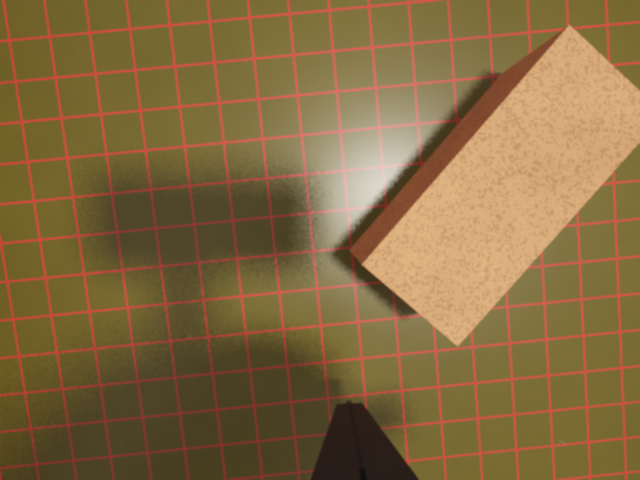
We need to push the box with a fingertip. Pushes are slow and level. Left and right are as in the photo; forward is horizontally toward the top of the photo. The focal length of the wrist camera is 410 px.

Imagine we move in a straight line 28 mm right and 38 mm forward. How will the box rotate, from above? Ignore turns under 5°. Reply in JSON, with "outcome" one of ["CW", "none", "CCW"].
{"outcome": "none"}
